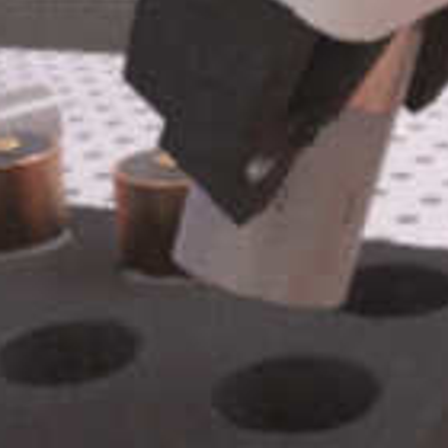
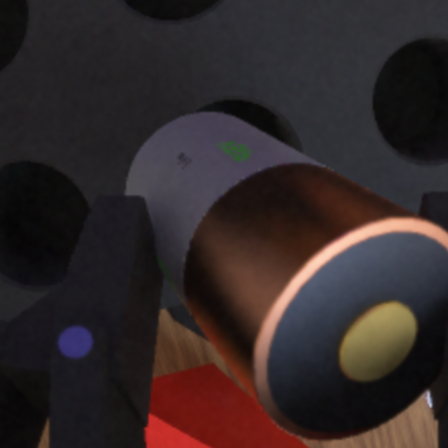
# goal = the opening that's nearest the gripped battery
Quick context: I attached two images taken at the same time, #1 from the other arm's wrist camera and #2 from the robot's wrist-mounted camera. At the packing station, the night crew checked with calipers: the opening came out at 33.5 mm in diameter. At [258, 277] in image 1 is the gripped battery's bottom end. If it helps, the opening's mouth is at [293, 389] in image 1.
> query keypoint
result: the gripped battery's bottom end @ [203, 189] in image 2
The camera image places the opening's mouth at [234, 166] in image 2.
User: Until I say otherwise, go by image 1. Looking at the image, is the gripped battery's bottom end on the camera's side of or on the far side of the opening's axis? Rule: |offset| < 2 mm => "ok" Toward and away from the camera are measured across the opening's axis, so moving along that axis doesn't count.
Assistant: camera's side

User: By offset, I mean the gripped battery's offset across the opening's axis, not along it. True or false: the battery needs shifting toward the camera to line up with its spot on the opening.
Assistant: False

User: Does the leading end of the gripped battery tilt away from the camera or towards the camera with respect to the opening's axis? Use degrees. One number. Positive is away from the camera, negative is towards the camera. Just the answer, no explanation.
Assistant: -9

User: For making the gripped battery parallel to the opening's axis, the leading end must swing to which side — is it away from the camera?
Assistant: yes

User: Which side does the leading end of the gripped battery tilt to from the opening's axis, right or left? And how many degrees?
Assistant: left, 18°

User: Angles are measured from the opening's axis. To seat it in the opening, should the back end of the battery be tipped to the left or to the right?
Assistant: left

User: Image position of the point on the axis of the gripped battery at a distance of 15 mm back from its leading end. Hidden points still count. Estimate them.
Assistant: [279, 201]

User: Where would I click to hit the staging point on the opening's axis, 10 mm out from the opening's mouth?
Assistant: [292, 344]

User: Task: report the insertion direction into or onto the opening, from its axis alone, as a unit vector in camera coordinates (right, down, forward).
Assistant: [0.03, 0.88, 0.48]

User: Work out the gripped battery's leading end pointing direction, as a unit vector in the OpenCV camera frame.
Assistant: [-0.27, 0.91, 0.32]

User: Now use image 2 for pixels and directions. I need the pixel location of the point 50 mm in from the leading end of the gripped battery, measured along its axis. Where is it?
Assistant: [329, 301]

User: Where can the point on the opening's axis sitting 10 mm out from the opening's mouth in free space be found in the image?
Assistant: [237, 174]

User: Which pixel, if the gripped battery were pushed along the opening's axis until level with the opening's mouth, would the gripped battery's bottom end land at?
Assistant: [200, 165]

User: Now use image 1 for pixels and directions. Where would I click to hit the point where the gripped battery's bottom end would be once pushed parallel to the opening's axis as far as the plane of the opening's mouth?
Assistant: [265, 405]

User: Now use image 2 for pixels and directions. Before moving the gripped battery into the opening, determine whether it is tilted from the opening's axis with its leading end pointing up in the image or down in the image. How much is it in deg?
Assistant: up, 7°

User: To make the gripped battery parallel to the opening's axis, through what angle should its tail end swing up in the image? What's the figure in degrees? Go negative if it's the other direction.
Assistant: 7
